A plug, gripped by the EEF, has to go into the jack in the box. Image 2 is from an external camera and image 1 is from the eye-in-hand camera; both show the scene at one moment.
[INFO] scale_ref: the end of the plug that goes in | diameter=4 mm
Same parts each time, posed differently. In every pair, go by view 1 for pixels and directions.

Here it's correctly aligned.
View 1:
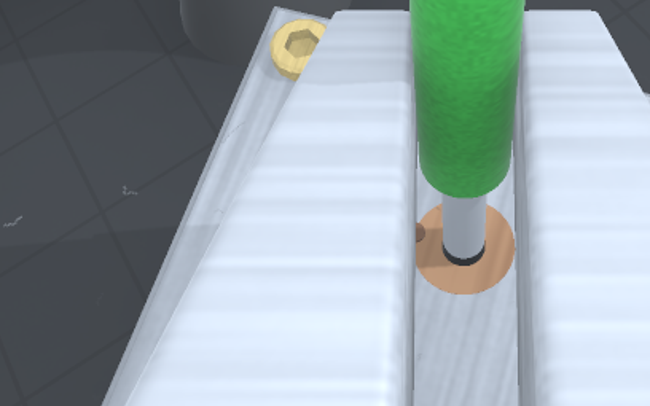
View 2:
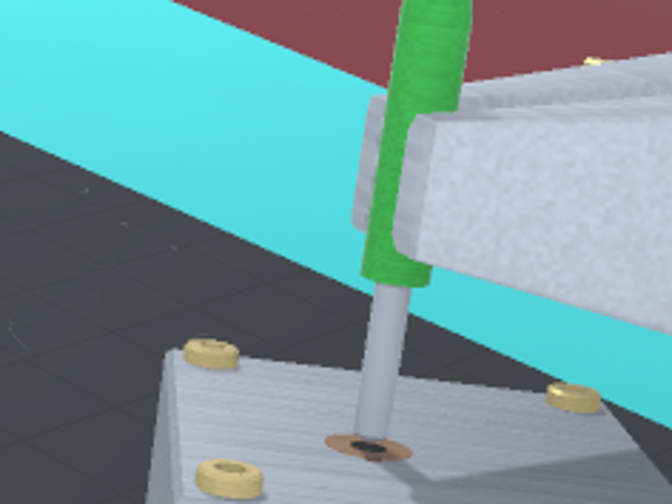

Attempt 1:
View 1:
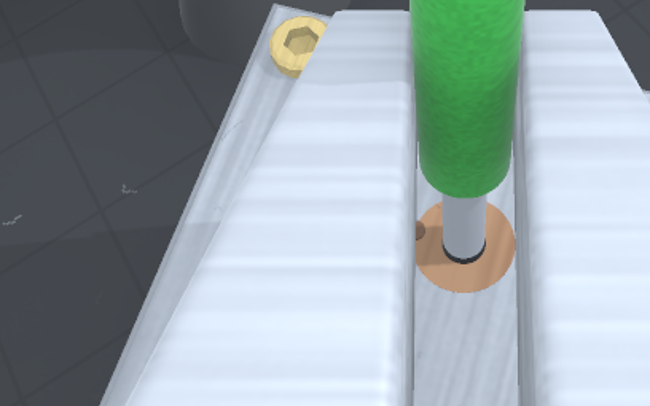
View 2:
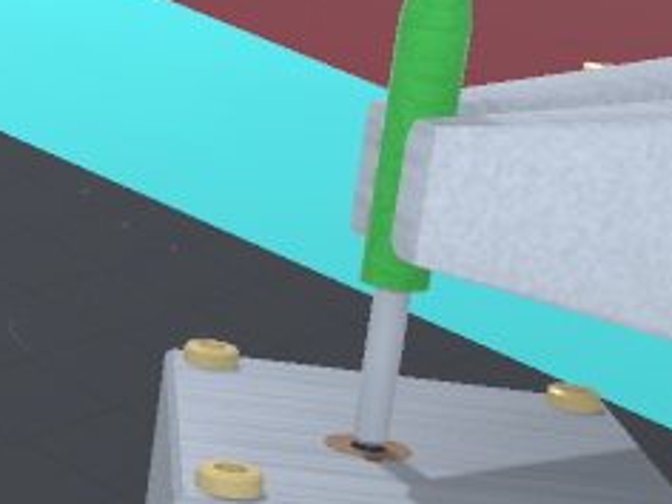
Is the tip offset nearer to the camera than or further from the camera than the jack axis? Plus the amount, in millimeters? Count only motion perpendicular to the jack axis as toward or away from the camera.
0.0 mm
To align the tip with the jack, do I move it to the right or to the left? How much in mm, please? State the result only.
0.0 mm
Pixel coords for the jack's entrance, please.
(463, 243)
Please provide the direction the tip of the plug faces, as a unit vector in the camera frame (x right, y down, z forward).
[0.00, 0.52, 0.85]

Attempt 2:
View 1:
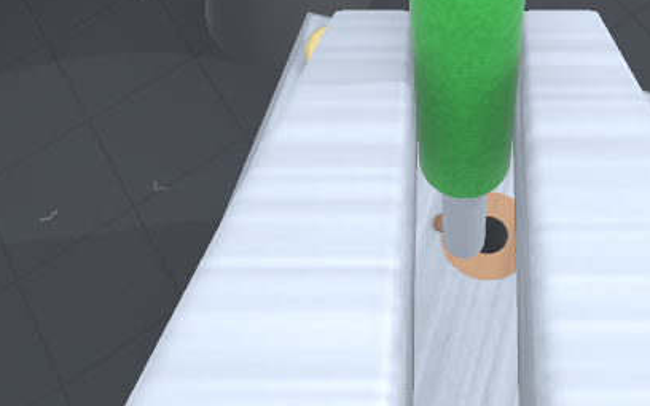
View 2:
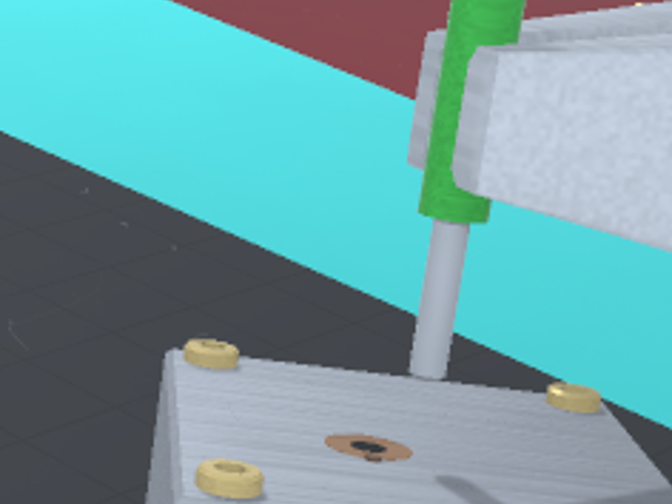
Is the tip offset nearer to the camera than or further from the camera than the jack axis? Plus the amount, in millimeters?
4.5 mm nearer
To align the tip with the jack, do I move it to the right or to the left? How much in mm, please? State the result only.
2.4 mm right
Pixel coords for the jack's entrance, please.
(487, 235)
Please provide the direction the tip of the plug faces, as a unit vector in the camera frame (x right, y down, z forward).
[0.00, 0.52, 0.85]

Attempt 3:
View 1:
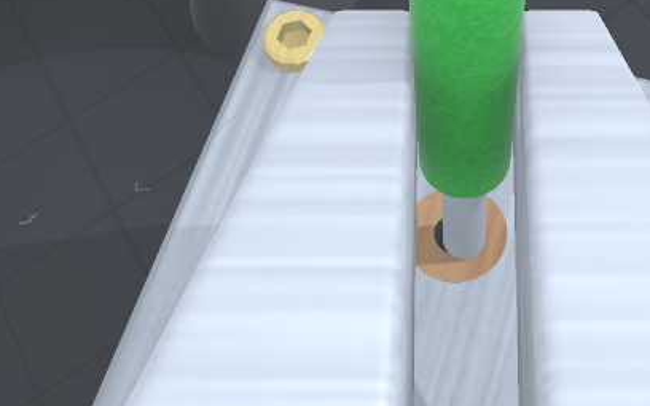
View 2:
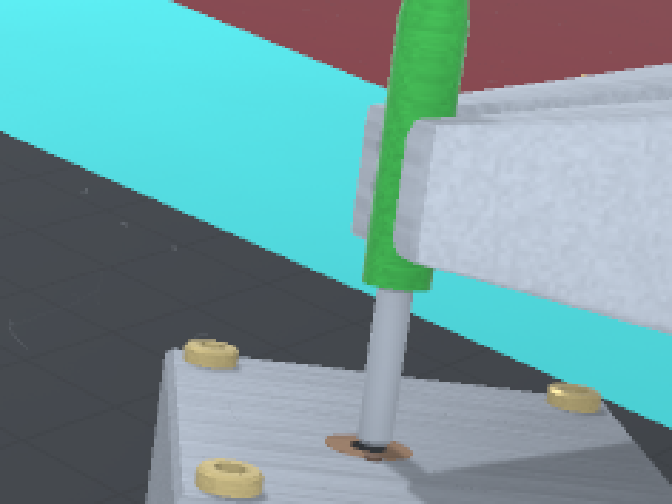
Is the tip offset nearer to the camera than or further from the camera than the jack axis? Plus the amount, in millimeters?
1.0 mm nearer
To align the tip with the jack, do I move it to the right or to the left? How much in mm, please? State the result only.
0.7 mm left
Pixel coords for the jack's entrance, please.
(455, 233)
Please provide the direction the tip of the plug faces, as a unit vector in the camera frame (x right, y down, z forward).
[0.00, 0.52, 0.85]

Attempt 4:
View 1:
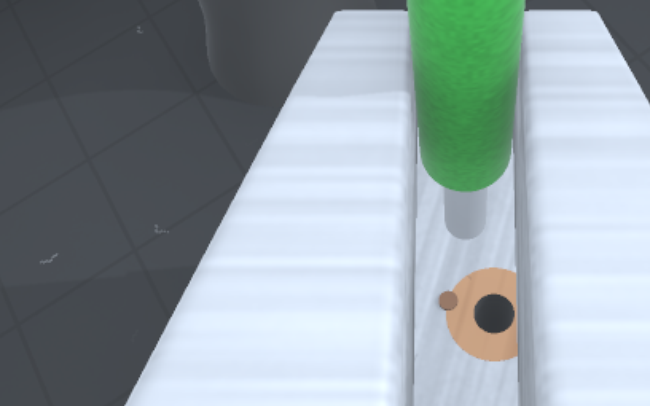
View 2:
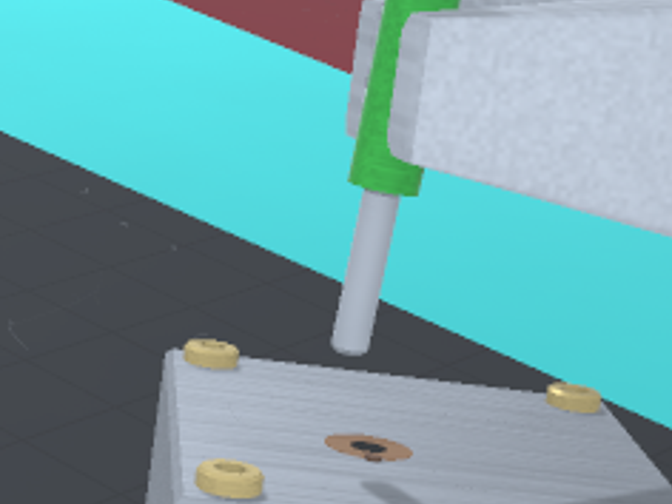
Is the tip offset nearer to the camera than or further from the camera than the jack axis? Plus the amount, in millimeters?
5.2 mm further
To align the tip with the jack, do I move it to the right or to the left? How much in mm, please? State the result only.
3.3 mm right
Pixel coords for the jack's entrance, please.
(494, 313)
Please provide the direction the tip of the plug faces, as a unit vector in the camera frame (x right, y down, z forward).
[0.01, 0.46, 0.89]

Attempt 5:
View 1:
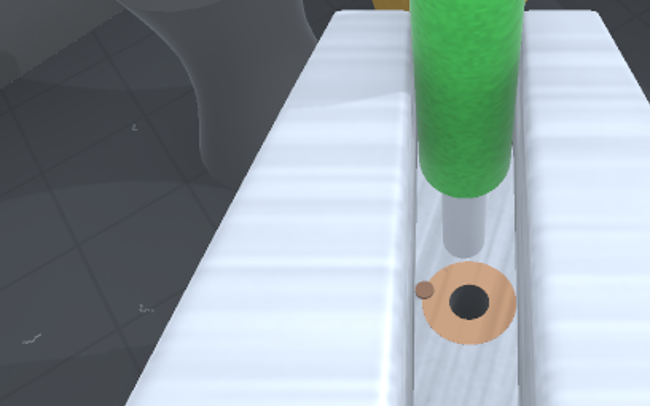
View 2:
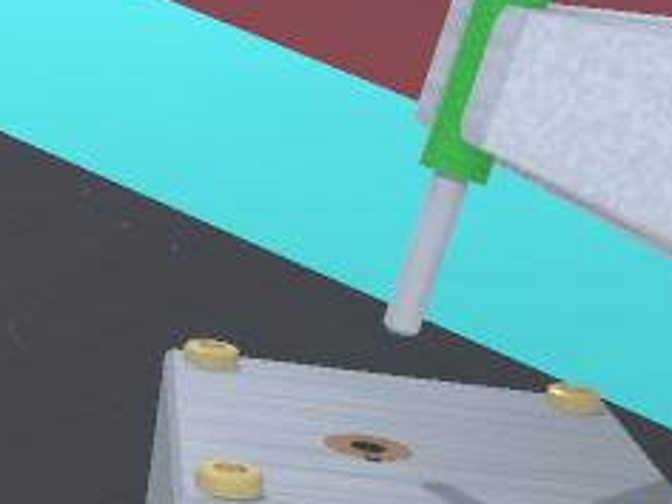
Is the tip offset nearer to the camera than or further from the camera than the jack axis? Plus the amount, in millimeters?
1.2 mm nearer
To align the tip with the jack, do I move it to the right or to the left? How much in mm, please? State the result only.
0.7 mm right
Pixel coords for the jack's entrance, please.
(469, 302)
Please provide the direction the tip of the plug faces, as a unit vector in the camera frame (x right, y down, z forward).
[0.00, 0.52, 0.85]
